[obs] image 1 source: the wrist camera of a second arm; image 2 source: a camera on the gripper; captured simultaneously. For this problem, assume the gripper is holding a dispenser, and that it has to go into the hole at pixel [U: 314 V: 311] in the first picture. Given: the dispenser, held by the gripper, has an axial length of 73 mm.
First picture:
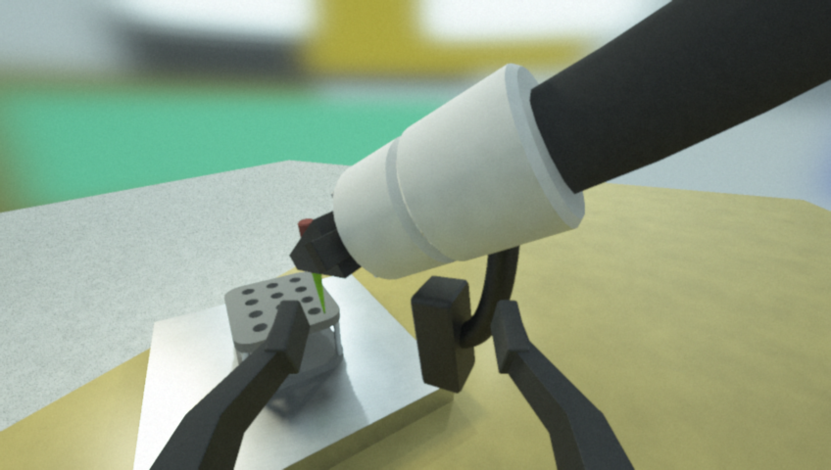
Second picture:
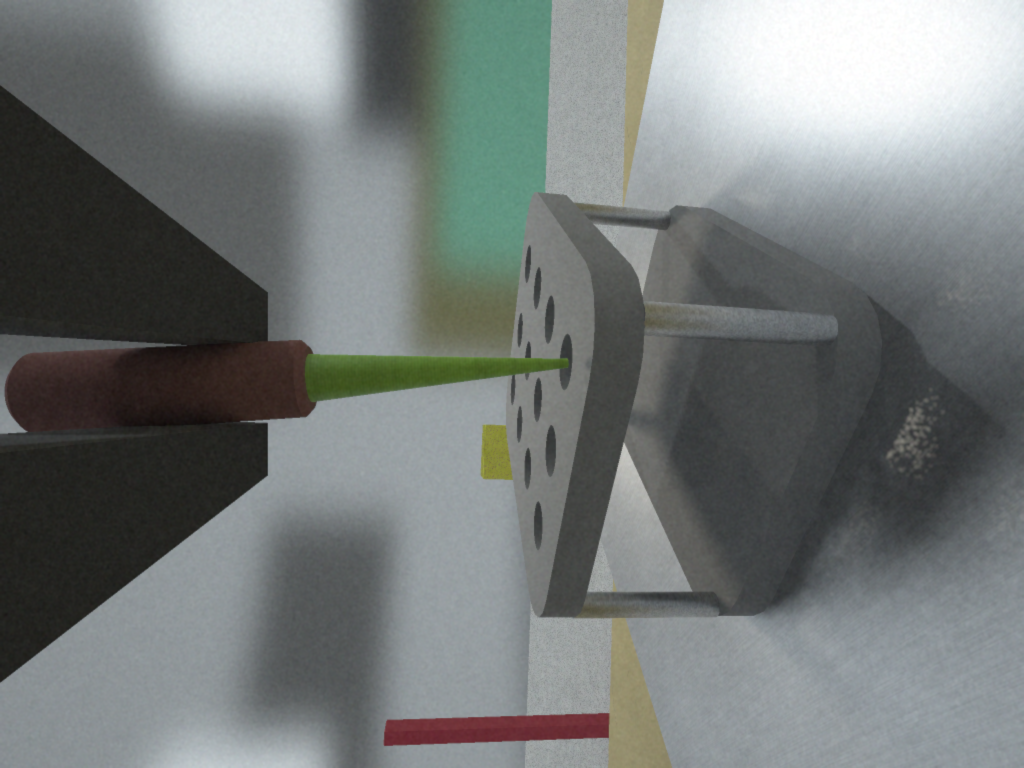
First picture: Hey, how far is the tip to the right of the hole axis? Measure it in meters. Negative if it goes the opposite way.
0.0070
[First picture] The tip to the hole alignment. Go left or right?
left
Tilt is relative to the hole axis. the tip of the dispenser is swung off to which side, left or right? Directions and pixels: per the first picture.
right
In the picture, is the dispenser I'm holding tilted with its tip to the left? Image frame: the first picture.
No
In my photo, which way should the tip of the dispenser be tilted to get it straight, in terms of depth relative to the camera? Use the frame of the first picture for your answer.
Toward the camera
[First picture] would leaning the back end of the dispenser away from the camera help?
yes
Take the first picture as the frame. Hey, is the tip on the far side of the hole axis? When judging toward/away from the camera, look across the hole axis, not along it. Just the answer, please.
no
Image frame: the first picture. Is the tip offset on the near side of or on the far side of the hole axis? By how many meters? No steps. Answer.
near side, 0.0084 m
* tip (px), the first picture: (324, 313)
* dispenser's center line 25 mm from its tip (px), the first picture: (319, 284)
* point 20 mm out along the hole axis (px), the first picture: (311, 287)
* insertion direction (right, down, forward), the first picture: [-0.01, 0.93, 0.36]
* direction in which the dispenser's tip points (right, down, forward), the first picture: [0.04, 0.89, 0.45]
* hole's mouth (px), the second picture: (565, 362)
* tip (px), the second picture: (567, 363)
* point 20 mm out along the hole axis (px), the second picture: (447, 355)
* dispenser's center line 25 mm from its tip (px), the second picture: (398, 373)
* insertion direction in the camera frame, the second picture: [0.99, 0.05, 0.13]
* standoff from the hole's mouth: 0.0022 m
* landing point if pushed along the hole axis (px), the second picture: (581, 363)
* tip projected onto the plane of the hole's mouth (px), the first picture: (325, 315)
